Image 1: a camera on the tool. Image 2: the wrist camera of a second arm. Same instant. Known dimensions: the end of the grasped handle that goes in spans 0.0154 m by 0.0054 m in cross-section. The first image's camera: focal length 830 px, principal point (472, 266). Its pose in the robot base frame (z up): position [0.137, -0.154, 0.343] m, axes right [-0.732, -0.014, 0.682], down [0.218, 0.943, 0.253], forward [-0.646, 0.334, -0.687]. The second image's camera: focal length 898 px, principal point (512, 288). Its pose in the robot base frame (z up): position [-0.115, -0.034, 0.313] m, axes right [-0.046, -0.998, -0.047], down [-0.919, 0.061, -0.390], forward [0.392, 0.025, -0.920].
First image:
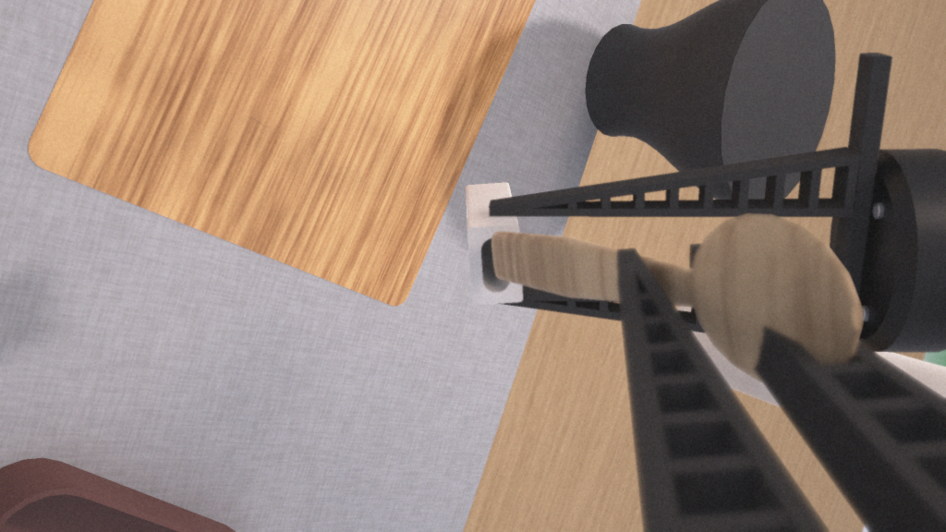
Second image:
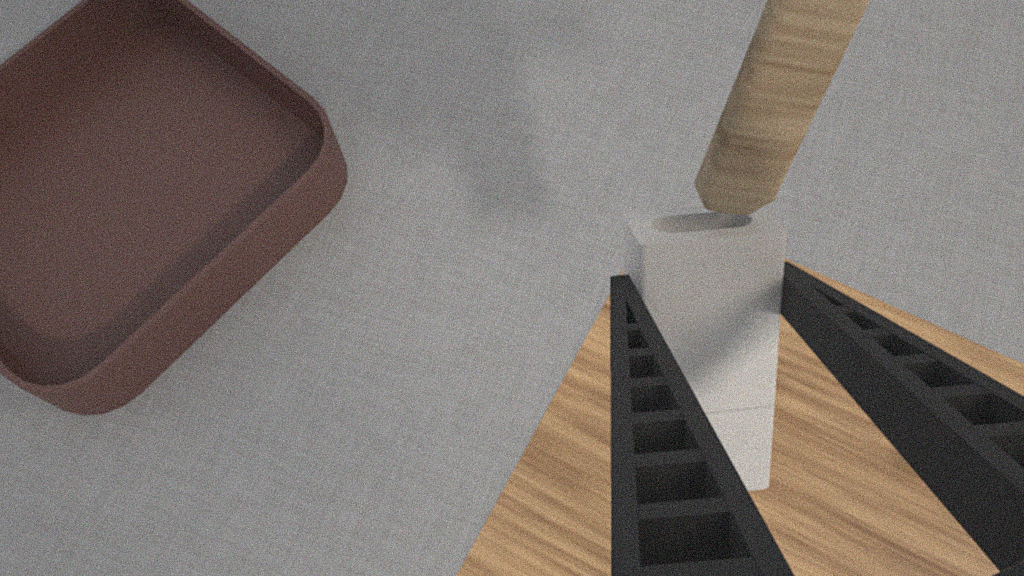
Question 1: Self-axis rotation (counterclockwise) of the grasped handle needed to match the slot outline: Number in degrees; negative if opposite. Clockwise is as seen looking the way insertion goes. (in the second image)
0
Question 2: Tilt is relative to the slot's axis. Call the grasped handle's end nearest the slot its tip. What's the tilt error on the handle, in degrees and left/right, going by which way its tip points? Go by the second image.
18° left
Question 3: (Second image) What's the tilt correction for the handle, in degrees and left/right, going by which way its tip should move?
18° right
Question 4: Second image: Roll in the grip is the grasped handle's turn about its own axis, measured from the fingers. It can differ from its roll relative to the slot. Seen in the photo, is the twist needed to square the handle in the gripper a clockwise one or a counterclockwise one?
It's a clockwise twist.
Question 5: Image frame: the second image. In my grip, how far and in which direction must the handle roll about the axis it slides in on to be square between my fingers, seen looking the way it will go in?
2° clockwise
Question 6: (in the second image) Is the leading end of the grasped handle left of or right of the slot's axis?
Right
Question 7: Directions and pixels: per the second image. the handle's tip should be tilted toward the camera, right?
yes
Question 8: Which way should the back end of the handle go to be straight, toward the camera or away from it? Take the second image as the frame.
Away from the camera, by 12°.
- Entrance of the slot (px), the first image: (495, 265)
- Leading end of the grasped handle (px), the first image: (497, 254)
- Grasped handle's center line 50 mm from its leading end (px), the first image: (557, 265)
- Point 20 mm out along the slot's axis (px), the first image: (498, 287)
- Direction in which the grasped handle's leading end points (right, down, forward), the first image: [-0.28, -0.07, 0.96]
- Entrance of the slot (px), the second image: (701, 221)
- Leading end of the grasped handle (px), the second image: (726, 208)
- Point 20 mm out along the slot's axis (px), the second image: (704, 114)
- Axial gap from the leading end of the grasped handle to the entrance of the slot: 2.5 mm
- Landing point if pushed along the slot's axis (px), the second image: (726, 220)
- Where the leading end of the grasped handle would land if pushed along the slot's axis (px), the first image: (497, 252)
